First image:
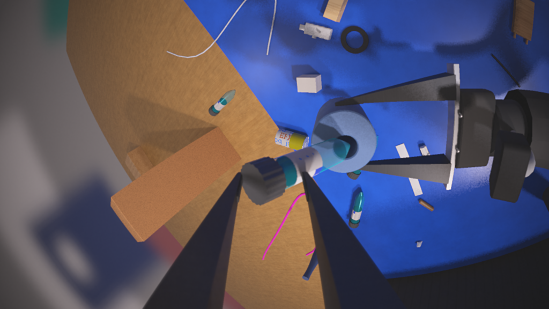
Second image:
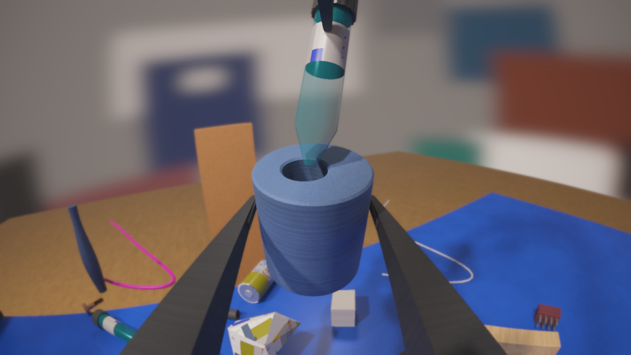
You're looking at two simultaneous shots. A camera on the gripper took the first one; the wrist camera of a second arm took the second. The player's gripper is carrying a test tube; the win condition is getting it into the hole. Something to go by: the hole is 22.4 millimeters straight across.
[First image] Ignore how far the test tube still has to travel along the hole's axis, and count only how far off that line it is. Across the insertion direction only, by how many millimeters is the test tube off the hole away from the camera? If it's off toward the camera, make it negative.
-2.3 mm
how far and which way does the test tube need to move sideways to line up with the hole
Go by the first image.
2.1 mm left
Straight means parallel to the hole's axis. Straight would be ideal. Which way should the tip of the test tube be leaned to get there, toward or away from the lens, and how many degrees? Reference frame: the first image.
Toward the lens, 12°
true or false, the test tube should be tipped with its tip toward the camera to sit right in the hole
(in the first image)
true
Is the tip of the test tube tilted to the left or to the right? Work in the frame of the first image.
The tip is tilted to the right.
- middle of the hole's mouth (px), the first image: x=345, y=147
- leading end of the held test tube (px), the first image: x=347, y=145
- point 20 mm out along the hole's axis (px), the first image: x=346, y=157
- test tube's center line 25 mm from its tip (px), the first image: x=331, y=152
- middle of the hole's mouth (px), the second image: x=304, y=168
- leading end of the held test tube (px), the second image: x=309, y=166
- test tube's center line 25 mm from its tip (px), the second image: x=317, y=115
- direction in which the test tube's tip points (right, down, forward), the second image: [-0.15, 0.99, -0.04]
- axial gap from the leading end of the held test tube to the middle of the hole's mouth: 2.1 mm
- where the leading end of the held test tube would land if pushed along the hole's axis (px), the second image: x=309, y=170
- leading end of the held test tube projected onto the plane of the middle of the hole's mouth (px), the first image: x=347, y=144
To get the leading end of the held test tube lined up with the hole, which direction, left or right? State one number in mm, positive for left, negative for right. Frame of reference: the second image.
2.4
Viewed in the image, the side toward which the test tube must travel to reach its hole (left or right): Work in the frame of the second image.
Left
